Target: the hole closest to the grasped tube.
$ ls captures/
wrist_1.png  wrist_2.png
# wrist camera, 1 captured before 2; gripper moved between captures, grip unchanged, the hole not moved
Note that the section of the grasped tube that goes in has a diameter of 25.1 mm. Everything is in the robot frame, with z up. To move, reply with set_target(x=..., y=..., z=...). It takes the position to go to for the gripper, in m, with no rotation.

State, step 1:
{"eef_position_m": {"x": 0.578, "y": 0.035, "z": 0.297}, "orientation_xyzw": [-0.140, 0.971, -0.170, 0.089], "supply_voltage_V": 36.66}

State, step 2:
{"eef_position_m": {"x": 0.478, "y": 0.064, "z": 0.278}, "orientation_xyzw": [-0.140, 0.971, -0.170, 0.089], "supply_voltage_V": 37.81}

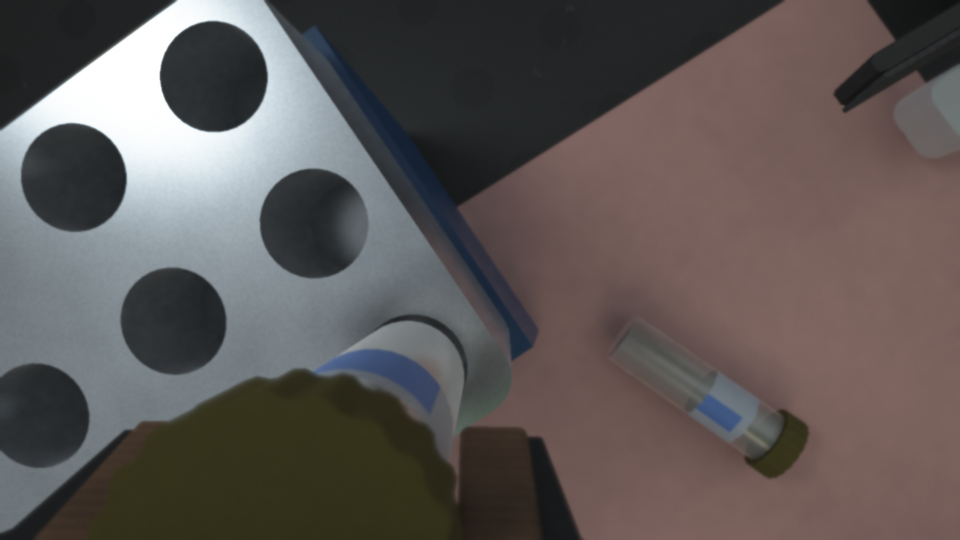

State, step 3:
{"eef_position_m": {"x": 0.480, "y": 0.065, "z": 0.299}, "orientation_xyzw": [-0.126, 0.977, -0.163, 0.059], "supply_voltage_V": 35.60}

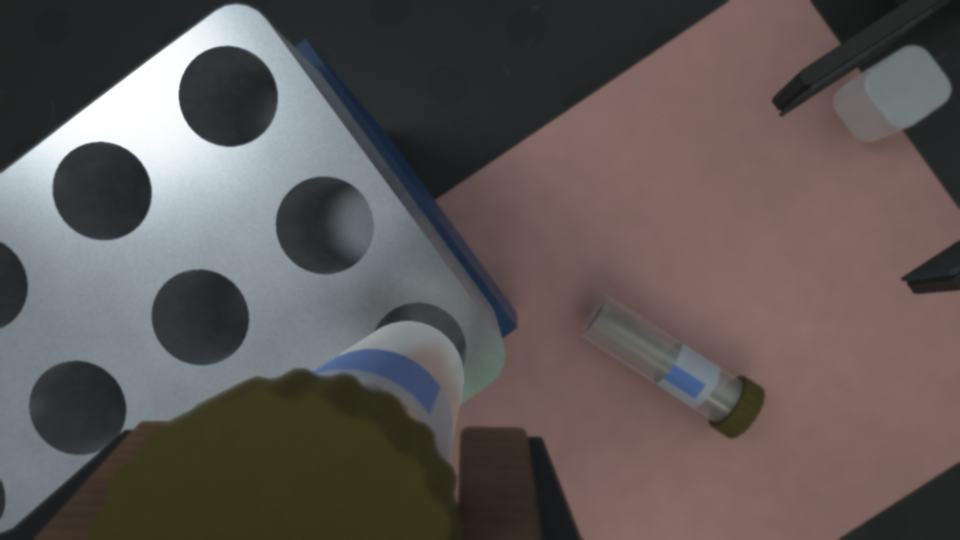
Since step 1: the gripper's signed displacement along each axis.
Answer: {"x": -0.098, "y": 0.030, "z": 0.002}
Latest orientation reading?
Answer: [-0.126, 0.977, -0.163, 0.059]
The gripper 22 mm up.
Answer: set_target(x=0.480, y=0.065, z=0.321)
